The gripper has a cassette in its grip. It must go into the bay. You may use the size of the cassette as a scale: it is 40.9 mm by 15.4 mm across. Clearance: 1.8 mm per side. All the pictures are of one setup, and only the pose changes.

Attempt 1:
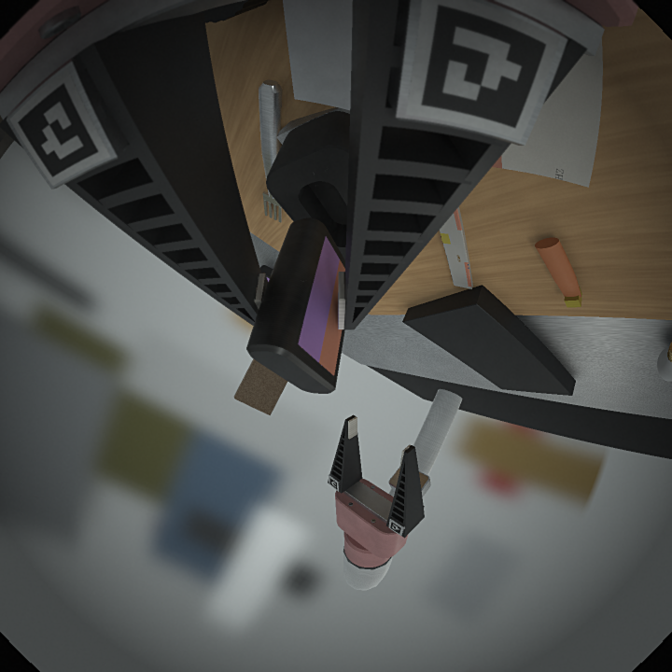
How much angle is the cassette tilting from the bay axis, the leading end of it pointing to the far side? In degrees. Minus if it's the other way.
+1
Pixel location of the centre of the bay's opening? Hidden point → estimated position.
x=332, y=217
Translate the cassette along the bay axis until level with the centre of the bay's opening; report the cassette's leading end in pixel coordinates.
x=329, y=213
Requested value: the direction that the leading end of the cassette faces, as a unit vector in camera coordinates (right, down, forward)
[0.16, -0.88, 0.44]

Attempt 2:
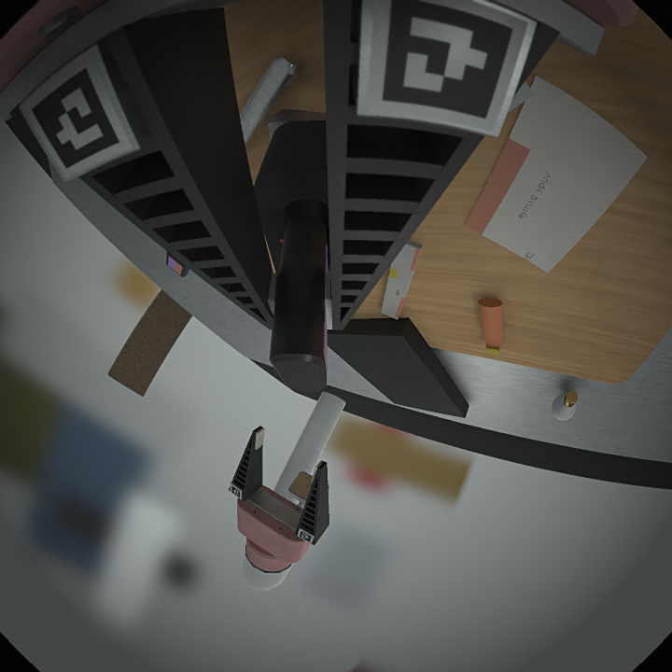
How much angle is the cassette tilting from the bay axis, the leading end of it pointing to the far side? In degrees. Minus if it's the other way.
0
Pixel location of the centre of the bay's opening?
x=309, y=239
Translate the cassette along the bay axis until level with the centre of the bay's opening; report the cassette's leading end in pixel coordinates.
x=309, y=239
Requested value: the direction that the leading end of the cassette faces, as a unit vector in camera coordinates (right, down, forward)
[0.00, -0.92, 0.40]

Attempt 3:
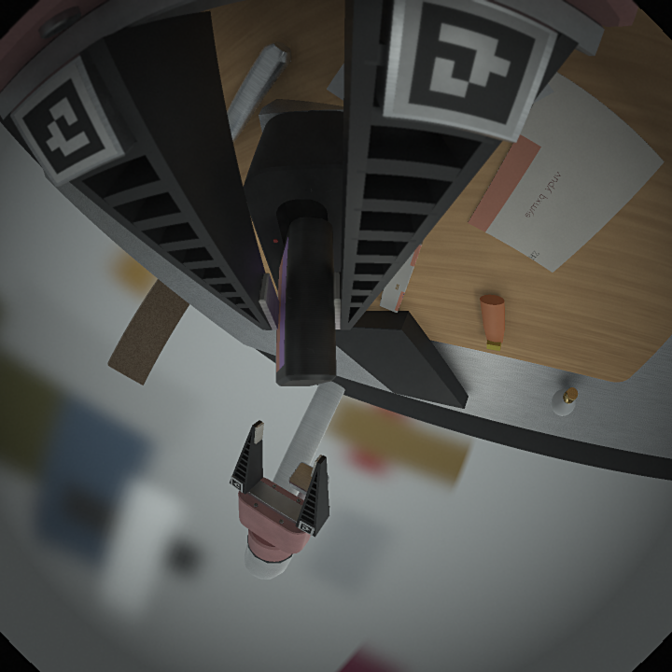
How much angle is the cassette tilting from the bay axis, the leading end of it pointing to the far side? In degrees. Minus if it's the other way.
-7
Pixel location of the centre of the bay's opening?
x=305, y=239
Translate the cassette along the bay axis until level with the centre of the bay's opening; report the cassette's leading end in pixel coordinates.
x=303, y=238
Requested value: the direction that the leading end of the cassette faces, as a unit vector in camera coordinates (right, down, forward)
[-0.03, -0.97, 0.23]

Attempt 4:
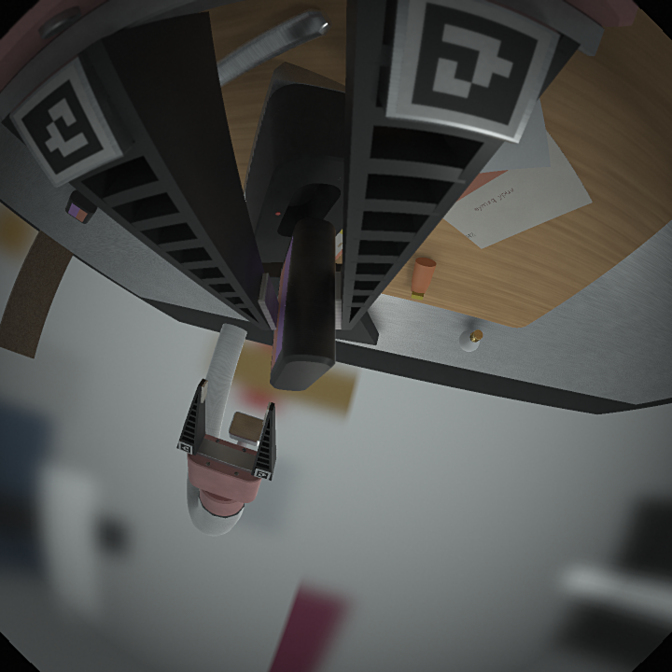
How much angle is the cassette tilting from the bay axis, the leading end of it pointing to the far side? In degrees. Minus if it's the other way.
+19
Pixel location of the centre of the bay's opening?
x=306, y=213
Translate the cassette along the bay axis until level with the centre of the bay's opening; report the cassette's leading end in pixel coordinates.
x=301, y=217
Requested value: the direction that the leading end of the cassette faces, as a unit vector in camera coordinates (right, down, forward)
[0.00, -0.92, 0.40]

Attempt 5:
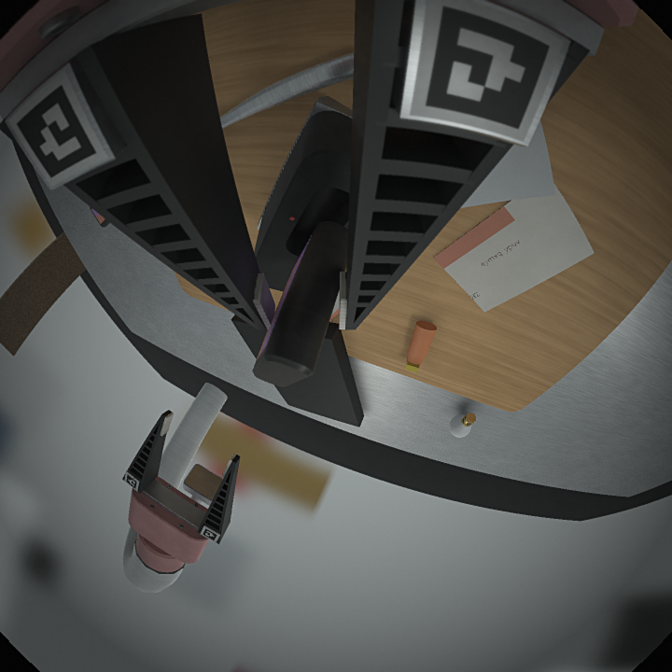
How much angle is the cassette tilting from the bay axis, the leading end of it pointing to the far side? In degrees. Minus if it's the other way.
-2
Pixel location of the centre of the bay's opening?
x=318, y=227
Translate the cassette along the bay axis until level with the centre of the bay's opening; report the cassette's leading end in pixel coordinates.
x=323, y=231
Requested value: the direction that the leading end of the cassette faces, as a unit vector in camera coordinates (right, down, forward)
[0.26, -0.89, 0.38]

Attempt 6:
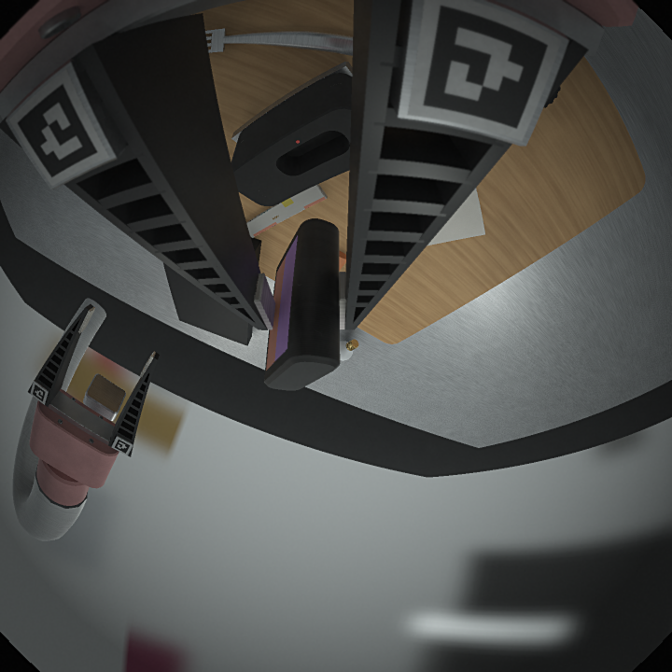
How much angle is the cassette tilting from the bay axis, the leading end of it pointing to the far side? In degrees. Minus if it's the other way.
+11
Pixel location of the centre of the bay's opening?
x=311, y=154
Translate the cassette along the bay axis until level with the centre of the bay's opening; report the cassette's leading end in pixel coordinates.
x=308, y=148
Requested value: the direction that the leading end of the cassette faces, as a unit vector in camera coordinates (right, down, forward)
[0.00, -0.92, 0.40]

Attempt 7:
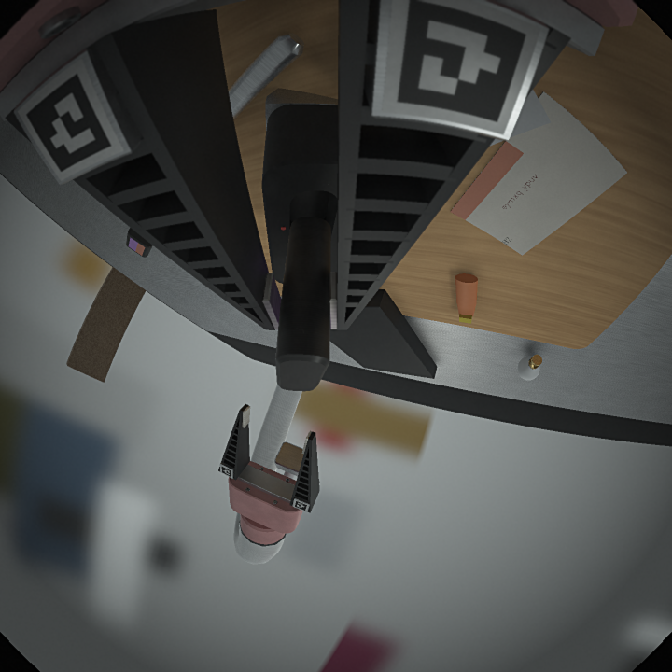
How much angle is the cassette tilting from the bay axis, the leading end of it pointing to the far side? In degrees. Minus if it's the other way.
+8
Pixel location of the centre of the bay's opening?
x=311, y=226
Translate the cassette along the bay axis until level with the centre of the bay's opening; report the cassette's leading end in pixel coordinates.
x=305, y=229
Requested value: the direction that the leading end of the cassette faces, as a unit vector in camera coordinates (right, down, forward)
[0.00, -0.92, 0.40]

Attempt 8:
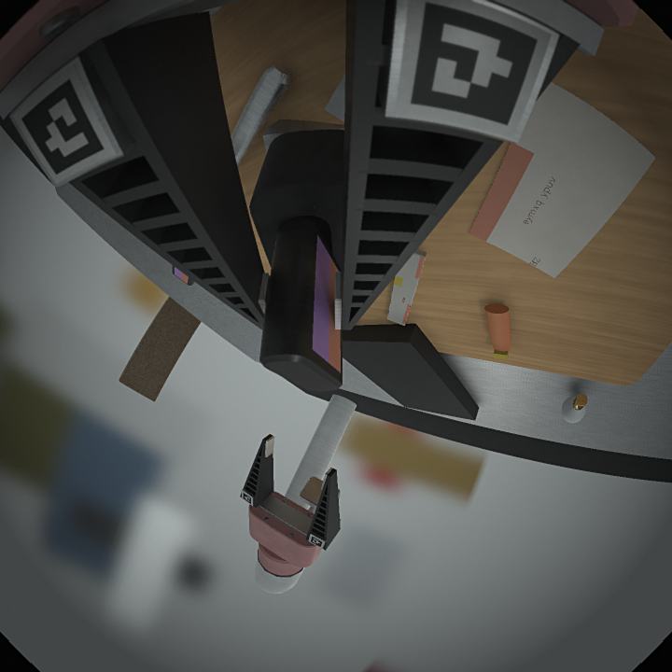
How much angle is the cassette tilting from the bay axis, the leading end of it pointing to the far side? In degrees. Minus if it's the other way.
0
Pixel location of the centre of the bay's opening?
x=310, y=254
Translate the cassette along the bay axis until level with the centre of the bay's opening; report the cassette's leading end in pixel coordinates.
x=312, y=250
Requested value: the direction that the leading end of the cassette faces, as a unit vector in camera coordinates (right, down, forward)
[0.00, -0.92, 0.40]
